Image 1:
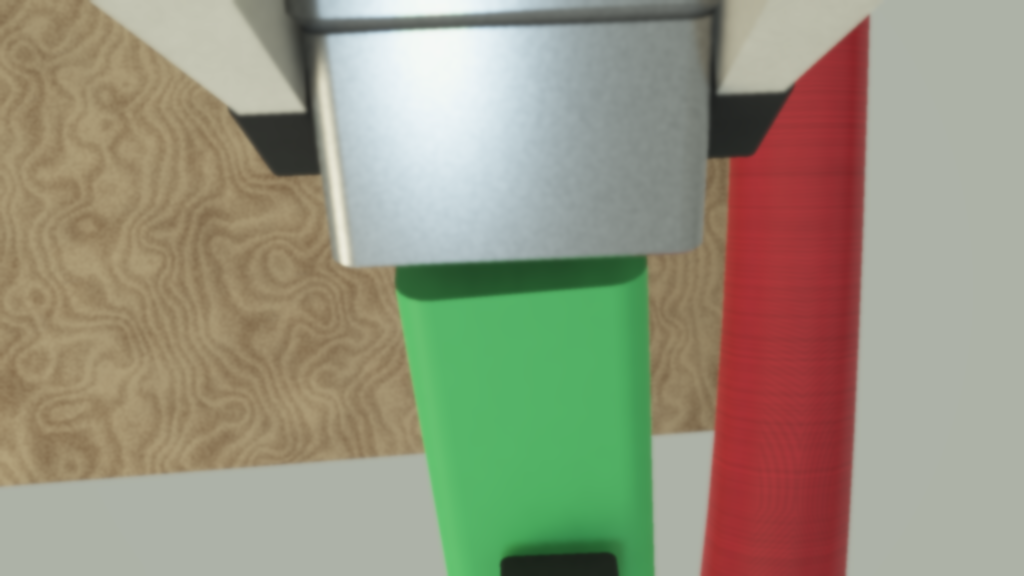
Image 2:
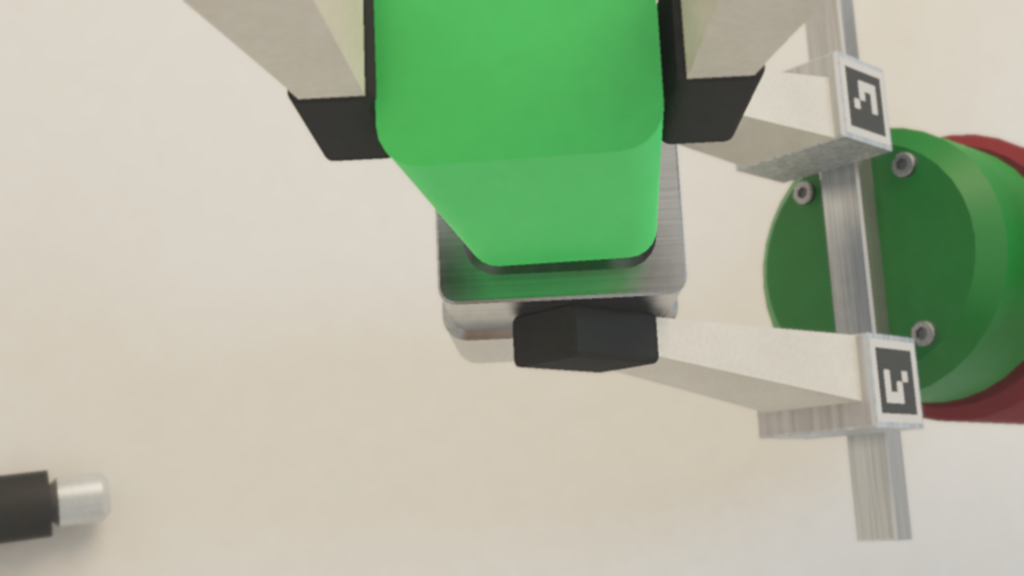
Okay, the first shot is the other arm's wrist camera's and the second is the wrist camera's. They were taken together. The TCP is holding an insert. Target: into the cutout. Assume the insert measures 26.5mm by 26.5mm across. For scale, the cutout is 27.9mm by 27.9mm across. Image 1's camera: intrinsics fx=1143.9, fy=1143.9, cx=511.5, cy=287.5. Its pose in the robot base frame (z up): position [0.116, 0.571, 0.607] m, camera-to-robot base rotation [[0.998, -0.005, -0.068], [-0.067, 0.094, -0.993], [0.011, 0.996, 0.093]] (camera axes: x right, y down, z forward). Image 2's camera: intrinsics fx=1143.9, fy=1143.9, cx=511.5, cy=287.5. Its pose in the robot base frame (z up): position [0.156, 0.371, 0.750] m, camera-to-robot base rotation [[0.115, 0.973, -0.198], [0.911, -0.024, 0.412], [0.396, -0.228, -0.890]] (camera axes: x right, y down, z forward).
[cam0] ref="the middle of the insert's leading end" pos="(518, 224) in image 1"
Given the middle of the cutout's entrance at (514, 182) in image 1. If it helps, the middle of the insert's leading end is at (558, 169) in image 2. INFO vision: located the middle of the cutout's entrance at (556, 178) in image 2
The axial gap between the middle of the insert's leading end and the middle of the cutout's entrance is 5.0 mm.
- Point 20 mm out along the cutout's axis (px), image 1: (520, 336)
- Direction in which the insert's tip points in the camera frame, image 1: [-0.09, -0.81, -0.58]
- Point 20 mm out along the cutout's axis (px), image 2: (557, 133)
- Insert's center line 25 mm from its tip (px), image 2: (543, 119)
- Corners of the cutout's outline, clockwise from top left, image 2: (458, 93), (645, 83), (658, 266), (464, 276)
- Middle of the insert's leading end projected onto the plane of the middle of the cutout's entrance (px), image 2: (558, 179)
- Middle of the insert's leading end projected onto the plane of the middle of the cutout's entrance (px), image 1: (516, 182)

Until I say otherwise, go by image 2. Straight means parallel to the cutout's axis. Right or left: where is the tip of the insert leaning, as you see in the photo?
right

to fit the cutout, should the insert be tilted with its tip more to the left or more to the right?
left

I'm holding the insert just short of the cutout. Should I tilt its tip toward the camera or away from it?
Toward the camera.

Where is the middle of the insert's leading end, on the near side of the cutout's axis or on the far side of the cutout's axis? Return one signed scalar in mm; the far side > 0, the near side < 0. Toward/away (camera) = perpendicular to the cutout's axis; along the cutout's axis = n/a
0

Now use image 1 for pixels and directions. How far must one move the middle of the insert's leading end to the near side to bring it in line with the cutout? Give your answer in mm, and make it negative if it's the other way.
0

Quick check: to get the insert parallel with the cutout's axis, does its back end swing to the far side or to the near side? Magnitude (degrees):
5 degrees to the near side
